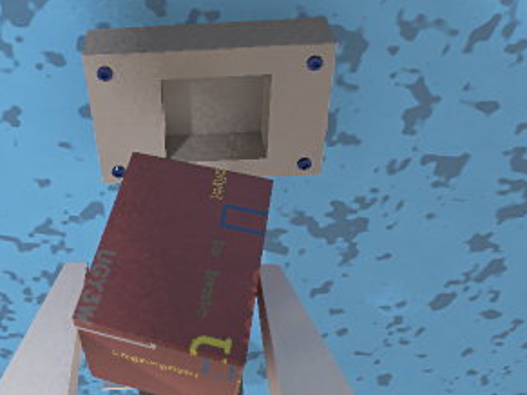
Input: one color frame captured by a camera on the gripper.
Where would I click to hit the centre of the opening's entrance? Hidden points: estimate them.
(216, 121)

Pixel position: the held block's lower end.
(199, 202)

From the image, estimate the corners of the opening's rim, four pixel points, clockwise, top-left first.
(159, 79), (271, 74), (267, 158), (166, 163)

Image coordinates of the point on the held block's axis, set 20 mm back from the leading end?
(178, 286)

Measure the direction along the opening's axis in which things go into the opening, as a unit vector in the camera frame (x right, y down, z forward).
[0.00, -0.57, 0.82]

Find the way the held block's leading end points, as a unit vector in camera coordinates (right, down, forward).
[0.25, -0.71, 0.66]

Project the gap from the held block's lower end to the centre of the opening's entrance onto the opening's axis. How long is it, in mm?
37.1 mm

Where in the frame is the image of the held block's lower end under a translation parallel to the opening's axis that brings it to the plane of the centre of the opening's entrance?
(193, 103)

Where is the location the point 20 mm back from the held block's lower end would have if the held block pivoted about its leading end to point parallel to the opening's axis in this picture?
(204, 278)

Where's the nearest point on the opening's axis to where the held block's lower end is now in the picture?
(228, 221)

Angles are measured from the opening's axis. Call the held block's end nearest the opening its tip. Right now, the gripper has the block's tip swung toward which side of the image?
Right

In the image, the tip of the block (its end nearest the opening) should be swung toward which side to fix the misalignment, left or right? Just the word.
left

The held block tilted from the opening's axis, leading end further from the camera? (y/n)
No

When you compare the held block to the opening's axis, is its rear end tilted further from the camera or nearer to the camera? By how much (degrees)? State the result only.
Further, 11°

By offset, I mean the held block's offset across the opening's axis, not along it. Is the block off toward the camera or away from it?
toward

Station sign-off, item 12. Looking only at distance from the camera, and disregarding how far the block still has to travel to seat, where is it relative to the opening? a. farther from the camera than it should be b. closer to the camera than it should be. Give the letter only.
b

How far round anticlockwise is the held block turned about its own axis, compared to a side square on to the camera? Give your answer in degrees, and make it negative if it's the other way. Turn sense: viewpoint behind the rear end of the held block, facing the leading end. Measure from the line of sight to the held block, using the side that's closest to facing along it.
6
